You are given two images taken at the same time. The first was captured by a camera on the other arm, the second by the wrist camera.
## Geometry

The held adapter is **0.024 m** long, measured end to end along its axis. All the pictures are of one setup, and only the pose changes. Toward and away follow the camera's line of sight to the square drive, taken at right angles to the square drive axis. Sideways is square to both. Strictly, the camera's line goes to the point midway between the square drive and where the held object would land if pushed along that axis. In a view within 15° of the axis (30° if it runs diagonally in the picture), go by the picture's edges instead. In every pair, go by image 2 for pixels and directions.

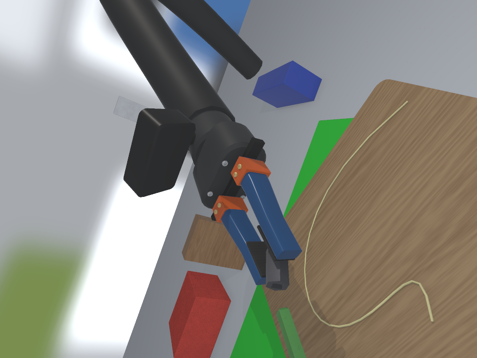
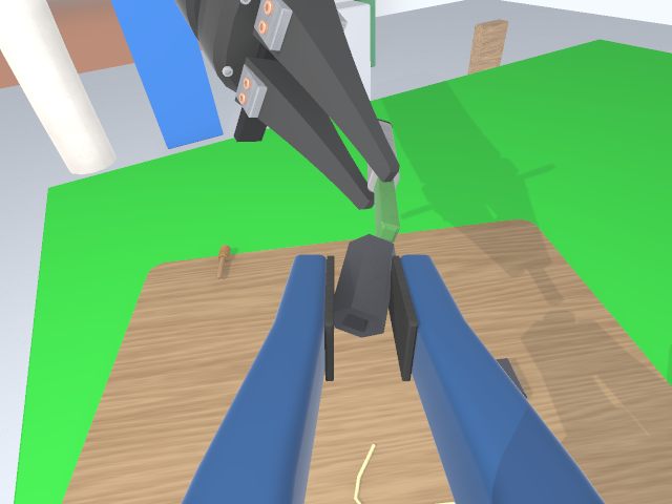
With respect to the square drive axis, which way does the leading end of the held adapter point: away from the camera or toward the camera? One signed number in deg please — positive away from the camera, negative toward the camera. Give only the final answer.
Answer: -14

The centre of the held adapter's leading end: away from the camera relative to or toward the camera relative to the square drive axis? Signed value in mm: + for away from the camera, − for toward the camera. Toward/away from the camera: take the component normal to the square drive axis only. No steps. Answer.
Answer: -2
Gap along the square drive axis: 11 mm

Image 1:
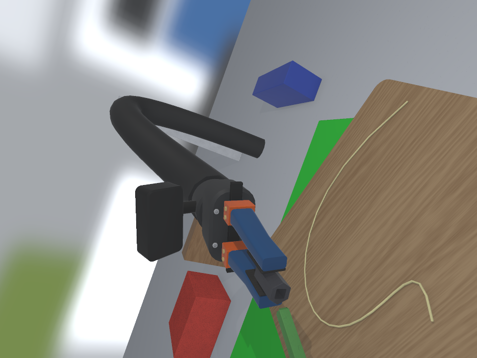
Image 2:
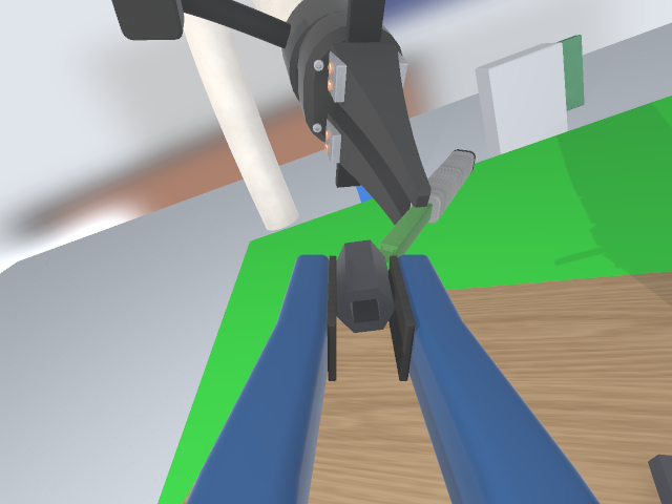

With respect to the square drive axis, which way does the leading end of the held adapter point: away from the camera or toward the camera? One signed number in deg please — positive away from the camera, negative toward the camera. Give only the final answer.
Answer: 17
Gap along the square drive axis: 6 mm

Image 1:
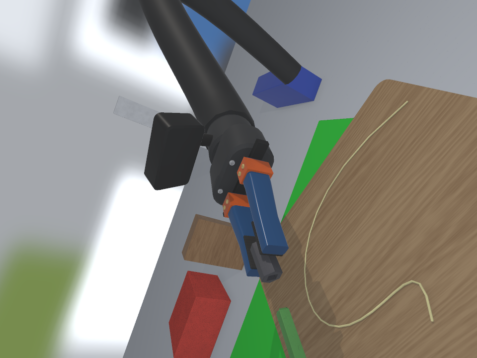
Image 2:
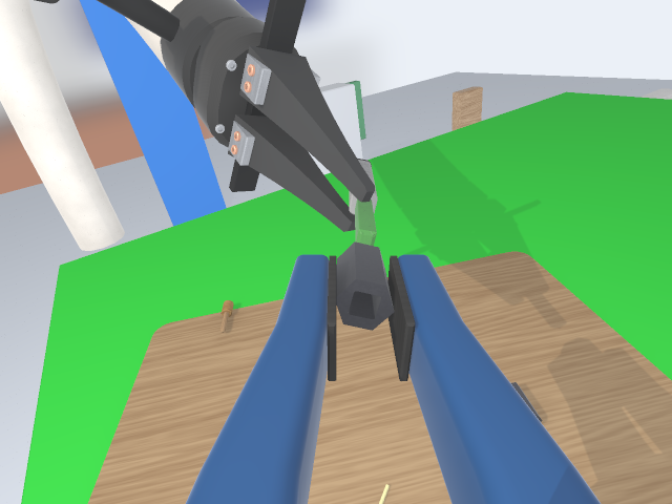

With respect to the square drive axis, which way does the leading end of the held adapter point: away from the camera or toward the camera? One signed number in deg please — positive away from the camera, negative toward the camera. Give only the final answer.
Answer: 3

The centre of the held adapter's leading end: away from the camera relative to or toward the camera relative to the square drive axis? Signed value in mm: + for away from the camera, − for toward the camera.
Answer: -1
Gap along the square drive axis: 19 mm

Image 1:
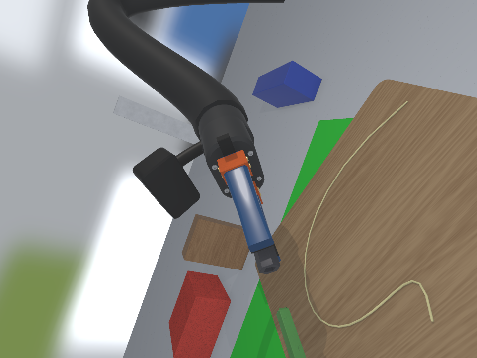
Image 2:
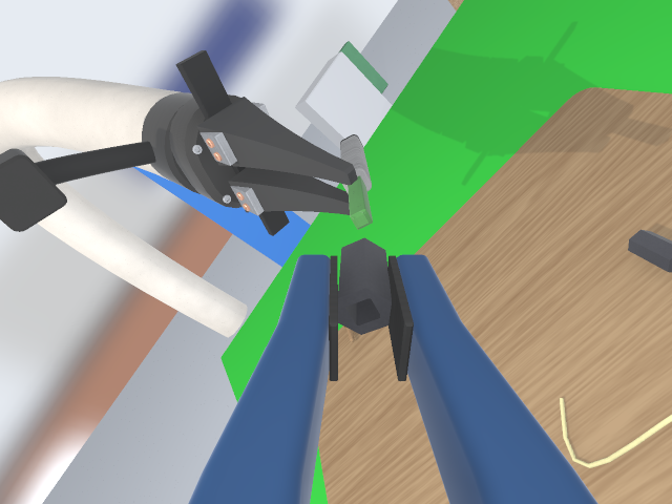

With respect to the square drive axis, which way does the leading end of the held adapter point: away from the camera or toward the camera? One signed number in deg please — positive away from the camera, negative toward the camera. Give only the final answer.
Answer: -1

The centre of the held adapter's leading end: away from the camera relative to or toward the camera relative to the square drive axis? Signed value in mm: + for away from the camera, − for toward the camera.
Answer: 1
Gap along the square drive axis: 24 mm

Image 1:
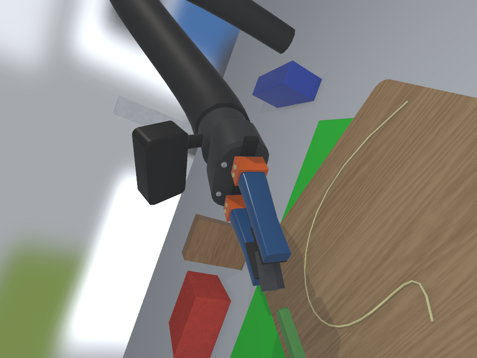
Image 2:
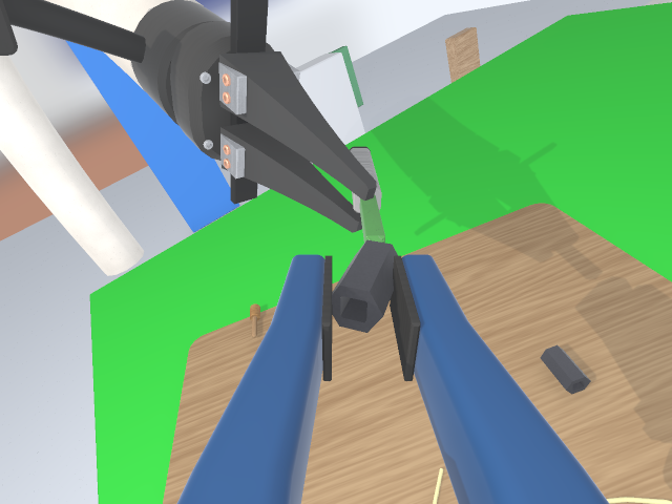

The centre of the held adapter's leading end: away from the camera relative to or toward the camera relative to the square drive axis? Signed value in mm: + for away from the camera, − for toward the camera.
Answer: -2
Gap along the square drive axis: 11 mm
